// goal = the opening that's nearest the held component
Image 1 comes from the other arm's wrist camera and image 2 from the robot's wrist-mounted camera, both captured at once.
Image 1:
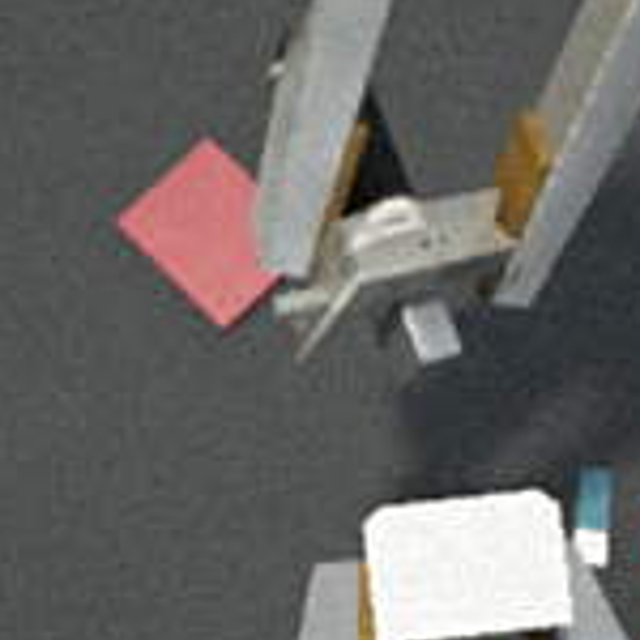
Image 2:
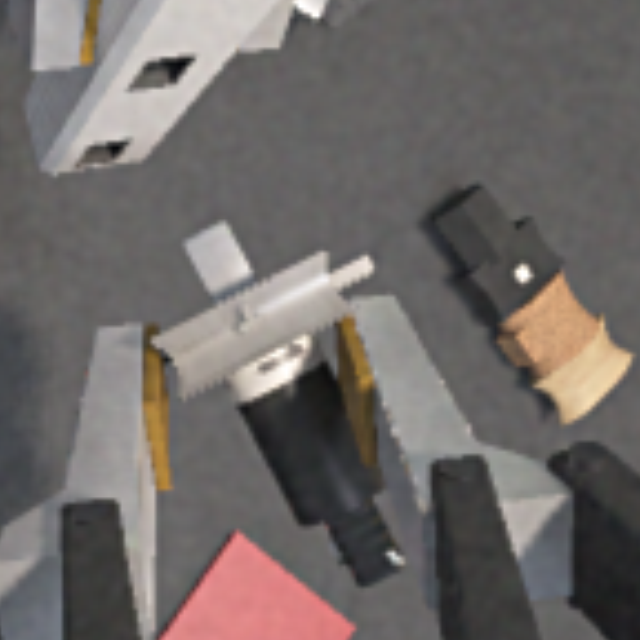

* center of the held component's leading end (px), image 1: [429, 370]
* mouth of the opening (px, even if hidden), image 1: [449, 534]
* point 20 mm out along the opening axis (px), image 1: [435, 415]
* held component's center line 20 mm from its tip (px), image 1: [386, 261]
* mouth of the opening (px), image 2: [161, 73]
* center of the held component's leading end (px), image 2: [204, 234]
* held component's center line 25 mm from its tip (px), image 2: [275, 371]
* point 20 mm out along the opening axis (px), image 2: [191, 190]
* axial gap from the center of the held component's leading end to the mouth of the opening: 27.6 mm
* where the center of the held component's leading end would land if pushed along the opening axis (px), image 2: [162, 73]
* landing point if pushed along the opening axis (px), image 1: [448, 534]
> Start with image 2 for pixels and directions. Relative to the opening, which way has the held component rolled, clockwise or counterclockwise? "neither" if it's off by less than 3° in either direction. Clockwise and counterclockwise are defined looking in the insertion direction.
counterclockwise
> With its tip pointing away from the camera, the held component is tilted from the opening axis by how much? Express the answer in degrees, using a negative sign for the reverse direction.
-6
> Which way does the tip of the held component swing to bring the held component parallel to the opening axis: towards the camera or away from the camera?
away
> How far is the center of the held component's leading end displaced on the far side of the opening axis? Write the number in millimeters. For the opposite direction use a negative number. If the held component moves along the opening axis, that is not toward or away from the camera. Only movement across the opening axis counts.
-0.1
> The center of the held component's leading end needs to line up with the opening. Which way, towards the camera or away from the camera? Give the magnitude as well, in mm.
0.1 mm away
